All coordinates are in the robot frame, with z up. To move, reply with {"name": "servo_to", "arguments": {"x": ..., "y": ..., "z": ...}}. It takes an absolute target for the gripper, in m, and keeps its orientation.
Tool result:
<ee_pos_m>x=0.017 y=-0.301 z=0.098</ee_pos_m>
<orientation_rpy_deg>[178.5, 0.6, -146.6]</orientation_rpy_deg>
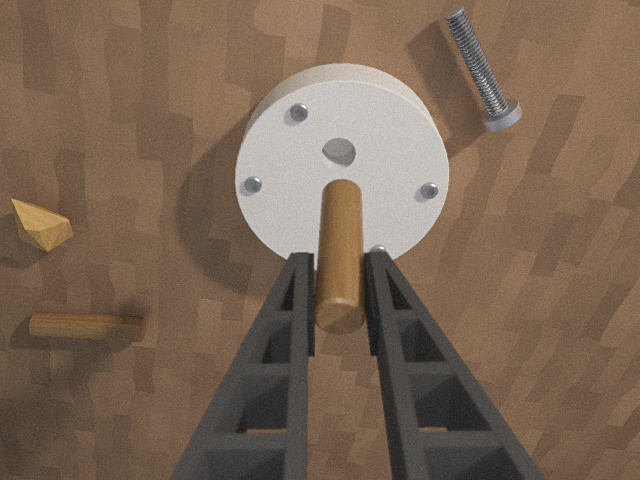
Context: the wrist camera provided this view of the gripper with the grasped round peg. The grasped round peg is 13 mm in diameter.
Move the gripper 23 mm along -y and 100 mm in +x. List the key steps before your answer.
Now at x=0.017 y=-0.301 z=0.098
Move by x=0.100 y=-0.023 z=0.000
x: 0.017 + 0.100 = 0.117
y: -0.301 - 0.023 = -0.324
z: 0.098 + 0.000 = 0.098
Answer: {"name": "servo_to", "arguments": {"x": 0.117, "y": -0.324, "z": 0.098}}
